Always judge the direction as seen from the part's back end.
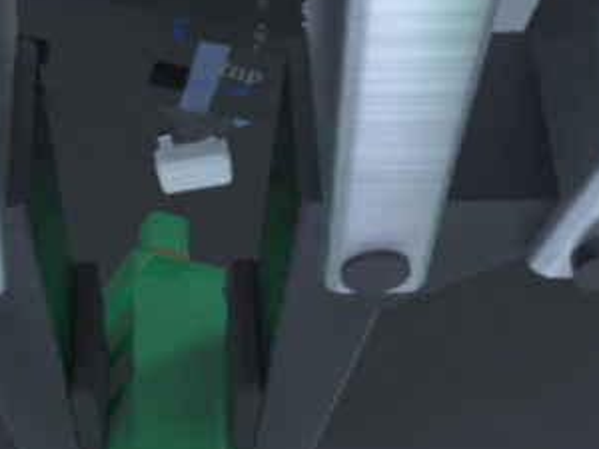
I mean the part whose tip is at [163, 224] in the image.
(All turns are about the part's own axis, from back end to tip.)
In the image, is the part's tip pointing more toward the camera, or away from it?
Away
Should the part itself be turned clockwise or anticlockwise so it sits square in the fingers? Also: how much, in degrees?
Anticlockwise, 23°
